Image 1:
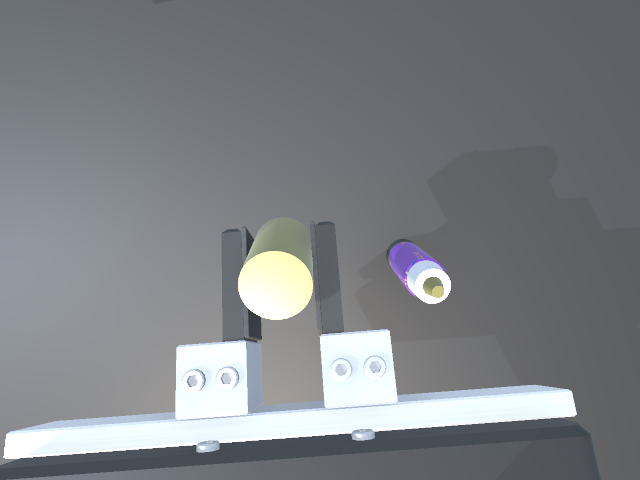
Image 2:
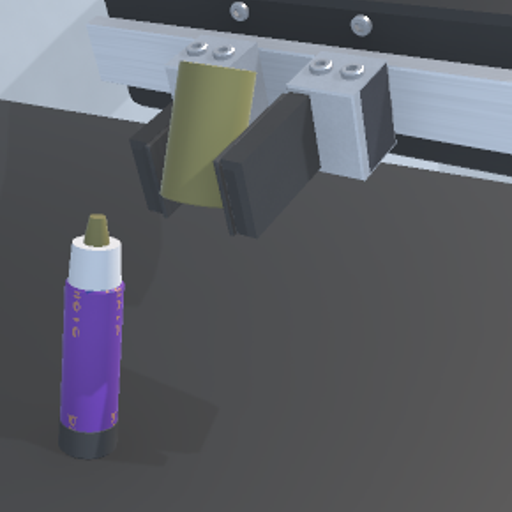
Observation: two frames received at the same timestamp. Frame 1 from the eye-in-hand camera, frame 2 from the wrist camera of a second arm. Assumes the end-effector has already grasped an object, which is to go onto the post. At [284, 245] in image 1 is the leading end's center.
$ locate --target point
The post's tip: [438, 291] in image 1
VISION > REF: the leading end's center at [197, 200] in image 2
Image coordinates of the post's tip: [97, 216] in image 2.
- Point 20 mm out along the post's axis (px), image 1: [455, 310]
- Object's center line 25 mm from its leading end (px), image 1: [277, 278]
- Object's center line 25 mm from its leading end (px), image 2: [214, 88]
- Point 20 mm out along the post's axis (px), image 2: [100, 144]
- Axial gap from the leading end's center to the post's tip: 20.4 mm
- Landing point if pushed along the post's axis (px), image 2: [192, 286]
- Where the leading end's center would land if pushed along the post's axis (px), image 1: [289, 235]
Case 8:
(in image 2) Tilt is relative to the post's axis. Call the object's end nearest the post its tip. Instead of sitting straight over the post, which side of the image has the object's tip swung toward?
Left
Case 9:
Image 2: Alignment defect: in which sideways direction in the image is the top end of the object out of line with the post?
Right
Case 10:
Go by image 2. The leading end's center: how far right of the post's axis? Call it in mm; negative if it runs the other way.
24.1
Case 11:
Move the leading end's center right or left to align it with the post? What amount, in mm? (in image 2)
Left, 24.1 mm
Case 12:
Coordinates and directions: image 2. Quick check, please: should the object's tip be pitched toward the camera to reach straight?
No
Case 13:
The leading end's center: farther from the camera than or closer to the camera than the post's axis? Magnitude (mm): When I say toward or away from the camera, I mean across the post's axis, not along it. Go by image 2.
Closer, 49.8 mm
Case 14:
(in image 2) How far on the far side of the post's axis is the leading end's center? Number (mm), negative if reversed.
-49.8
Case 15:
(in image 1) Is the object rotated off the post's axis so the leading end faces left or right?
Left
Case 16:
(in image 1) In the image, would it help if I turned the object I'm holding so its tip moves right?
Yes
